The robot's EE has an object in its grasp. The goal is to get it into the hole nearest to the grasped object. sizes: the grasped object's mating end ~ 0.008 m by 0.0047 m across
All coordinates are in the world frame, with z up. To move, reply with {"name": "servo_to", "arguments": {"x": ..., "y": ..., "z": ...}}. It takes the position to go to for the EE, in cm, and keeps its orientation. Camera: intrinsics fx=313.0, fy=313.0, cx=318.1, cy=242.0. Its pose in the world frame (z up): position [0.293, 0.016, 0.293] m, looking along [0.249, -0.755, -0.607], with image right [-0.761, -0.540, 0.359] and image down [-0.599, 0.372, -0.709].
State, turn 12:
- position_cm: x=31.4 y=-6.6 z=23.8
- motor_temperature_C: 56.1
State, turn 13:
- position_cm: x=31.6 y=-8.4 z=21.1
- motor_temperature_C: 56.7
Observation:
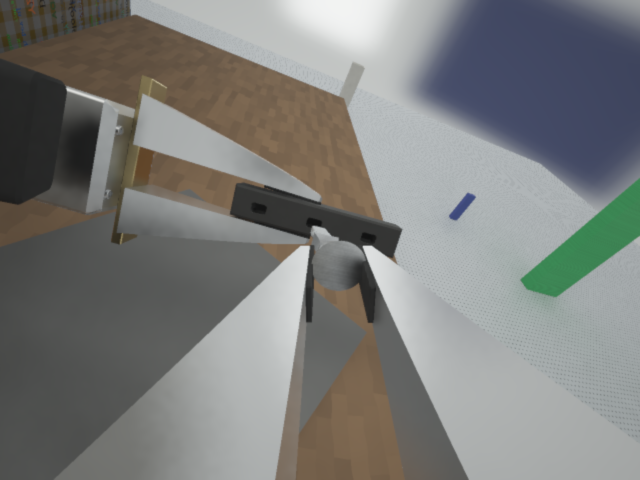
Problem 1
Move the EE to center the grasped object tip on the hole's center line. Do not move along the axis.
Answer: {"name": "servo_to", "arguments": {"x": 31.9, "y": -8.3, "z": 21.2}}

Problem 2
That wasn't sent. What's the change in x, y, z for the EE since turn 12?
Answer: x=0.2 y=-1.8 z=-2.7

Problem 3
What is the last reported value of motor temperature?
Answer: 56.7 C
